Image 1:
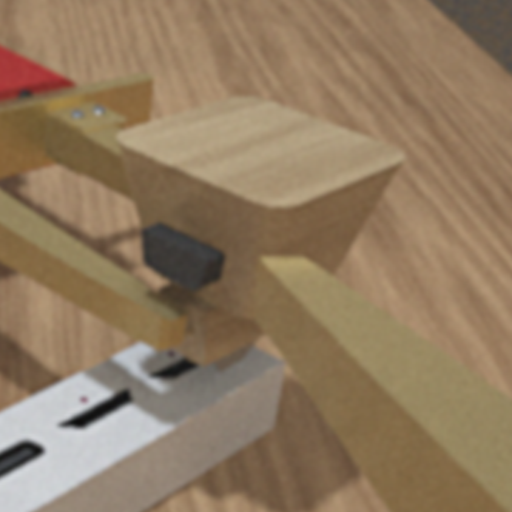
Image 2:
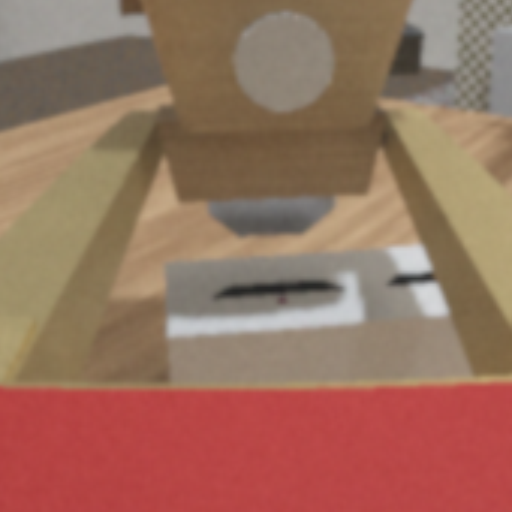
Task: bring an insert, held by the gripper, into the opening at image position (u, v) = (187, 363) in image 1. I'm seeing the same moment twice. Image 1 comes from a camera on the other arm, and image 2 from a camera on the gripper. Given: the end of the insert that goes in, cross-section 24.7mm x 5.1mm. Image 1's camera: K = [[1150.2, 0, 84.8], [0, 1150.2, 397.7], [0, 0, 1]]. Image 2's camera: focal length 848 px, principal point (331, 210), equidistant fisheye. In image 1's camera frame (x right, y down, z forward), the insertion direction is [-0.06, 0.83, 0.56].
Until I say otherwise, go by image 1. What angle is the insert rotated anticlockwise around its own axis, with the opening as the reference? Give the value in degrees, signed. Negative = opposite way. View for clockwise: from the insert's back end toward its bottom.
-2
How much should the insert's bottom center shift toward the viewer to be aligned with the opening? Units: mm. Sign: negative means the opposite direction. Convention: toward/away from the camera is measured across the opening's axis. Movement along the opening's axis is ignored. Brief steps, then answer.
Image 1: bottom at (227, 363), opening at (187, 363)
Image 2: bottom at (270, 233), opening at (278, 288)
Let g be the gap along the axis, d the offset away from image 1's camera, and s the offset to the right in image 1
s ≈ 9.9 mm
In image 1 it looks 1.3 mm out along the axis: 0.85 g + 0.53 d - 0.01 s = 1.3
In image 2 it looks 10.8 mm out along the axis: 0.9 g - 0.29 d + 0.32 s = 10.8
Solving: g = 6.2 mm, d = -7.2 mm
Final answer: -7.2
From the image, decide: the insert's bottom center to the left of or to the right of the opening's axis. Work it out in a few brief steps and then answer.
Bottom at (227, 363), opening at (187, 363)
Gap along the axis ≈ 6.1 mm
Pushed straight in, it lands at (224, 384)
Its miss has a component of 39.1 px to the right
Scale that way ≈ 3.97 px/mm
Offset = 39.1 / 3.97 = 9.8 mm
Final answer: Right
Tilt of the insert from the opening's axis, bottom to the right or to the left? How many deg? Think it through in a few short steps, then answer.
Bottom at (227, 363)
50 mm back along its center line: (256, 174)
If it were straight, that would be at (256, 174)
The difference has a component of 0.0 px to the right
At about 4.51 px/mm, that's 0.0 / 4.51 = 0.0 mm
Its back end leans asin(0.0 / 50) = 0° that way
Final answer: 0°
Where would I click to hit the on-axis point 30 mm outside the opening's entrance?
(201, 259)
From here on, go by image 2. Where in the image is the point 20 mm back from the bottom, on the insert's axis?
(269, 134)
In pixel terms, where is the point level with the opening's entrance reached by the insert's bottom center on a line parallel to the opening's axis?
(271, 262)
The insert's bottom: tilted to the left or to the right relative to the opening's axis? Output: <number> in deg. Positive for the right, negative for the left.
0
